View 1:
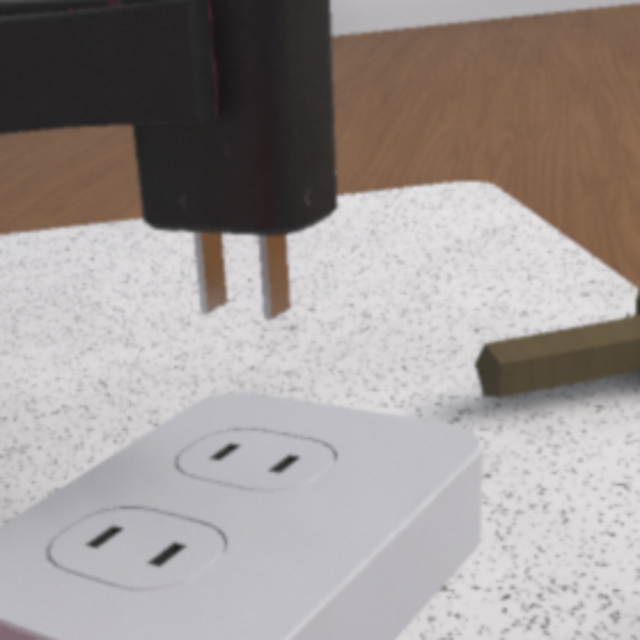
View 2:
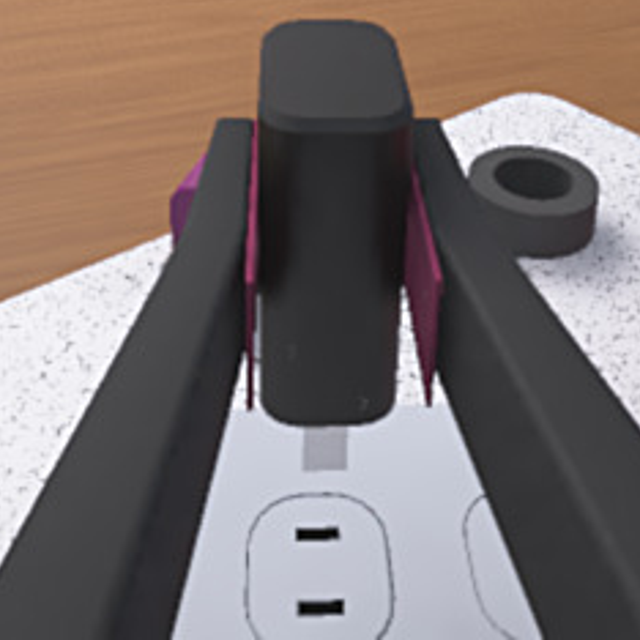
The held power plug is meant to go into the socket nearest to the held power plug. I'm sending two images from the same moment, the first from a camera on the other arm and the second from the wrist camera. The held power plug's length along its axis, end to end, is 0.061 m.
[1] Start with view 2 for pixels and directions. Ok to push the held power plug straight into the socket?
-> Yes. It's lined up and straight, so push it straight in.

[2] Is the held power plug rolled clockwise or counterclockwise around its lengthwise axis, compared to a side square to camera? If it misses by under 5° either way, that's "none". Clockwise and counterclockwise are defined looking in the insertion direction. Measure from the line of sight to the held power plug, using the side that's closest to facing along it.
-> none
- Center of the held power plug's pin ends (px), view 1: [245, 312]
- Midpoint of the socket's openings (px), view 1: [254, 457]
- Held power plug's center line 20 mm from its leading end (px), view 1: [236, 194]
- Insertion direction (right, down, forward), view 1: [0.13, 0.90, 0.42]
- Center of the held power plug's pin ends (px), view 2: [322, 433]
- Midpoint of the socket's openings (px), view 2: [319, 569]
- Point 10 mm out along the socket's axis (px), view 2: [320, 523]
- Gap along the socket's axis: 28 mm
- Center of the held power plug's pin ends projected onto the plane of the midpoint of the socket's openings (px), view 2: [319, 567]
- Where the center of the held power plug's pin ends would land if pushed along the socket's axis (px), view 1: [256, 458]
